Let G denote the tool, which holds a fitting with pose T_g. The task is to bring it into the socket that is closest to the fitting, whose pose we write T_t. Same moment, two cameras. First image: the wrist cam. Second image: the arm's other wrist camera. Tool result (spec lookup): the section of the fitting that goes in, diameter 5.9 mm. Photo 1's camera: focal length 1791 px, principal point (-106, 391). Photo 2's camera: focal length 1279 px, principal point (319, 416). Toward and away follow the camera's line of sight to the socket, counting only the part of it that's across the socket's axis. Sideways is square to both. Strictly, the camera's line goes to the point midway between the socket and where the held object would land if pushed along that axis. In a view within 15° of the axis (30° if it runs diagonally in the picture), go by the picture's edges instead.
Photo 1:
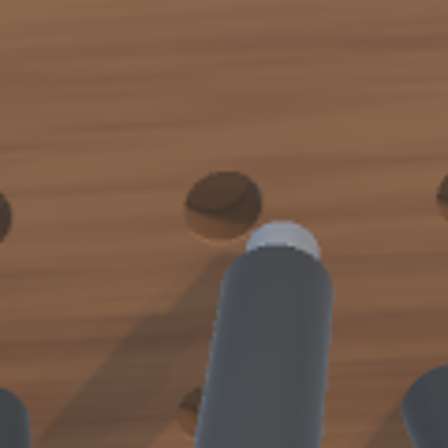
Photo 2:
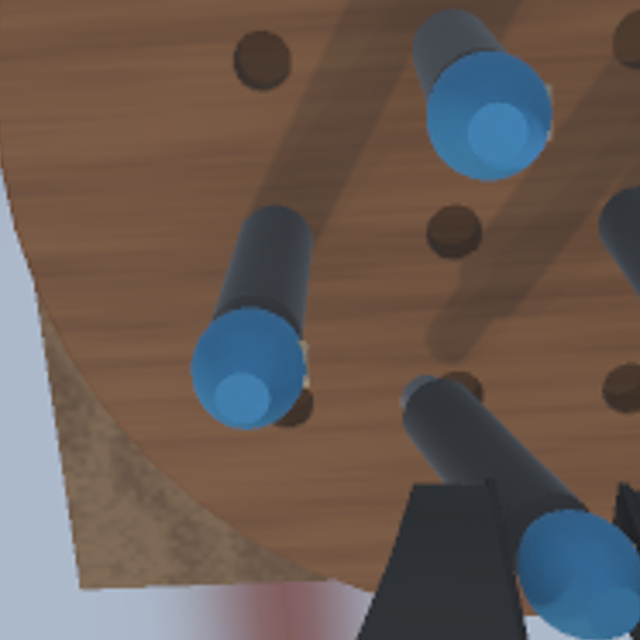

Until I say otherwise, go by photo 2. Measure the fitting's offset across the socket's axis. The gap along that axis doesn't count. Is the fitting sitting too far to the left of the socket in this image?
Yes

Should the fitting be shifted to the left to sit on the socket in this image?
No

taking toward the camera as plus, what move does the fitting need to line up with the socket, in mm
-2.4 mm

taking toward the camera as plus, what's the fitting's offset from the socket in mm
+2.4 mm

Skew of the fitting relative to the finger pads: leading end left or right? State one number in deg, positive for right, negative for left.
-12

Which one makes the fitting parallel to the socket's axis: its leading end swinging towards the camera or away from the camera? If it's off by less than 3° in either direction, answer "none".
none

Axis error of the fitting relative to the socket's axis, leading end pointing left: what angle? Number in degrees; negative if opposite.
13

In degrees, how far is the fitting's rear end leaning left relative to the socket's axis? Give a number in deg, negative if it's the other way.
-13
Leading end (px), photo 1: (282, 251)
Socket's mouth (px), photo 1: (223, 208)
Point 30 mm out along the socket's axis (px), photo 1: (283, 399)
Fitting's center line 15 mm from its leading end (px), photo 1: (269, 351)
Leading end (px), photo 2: (424, 397)
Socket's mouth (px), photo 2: (457, 396)
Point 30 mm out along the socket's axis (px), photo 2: (479, 507)
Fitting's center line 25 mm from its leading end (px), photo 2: (492, 474)
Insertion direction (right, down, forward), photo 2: [0.02, -0.39, 0.92]
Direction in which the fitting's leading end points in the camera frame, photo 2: [-0.20, -0.32, 0.93]
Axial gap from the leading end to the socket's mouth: 4.5 mm
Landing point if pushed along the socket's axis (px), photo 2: (422, 383)
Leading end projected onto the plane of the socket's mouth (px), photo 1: (273, 226)
